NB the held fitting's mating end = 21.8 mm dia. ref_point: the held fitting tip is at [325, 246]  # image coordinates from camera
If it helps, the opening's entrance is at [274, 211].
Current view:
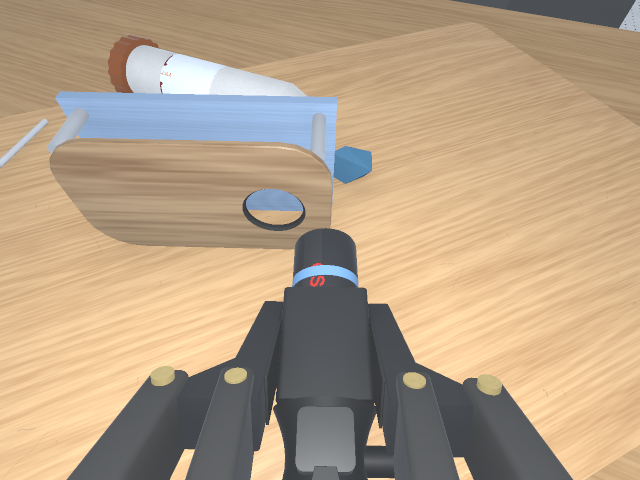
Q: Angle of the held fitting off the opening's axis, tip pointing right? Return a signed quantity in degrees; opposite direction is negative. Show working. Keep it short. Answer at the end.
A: Tip at [325, 246]
50 mm back along its center line: [325, 392]
If it were straight, that would be at [322, 393]
The difference has a component of 2.9 px right
At about 3.62 px/mm, that's 2.9 / 3.62 = 0.8 mm
Its back end leans asin(0.8 / 50) = 1° that way, so its tip points left
So: -1
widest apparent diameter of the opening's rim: 58 px
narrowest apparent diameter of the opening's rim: 38 px
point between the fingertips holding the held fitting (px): [325, 320]
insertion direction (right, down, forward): [0.03, -0.80, 0.60]
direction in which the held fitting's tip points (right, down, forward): [0.01, -0.79, 0.61]
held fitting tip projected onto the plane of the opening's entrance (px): [326, 213]
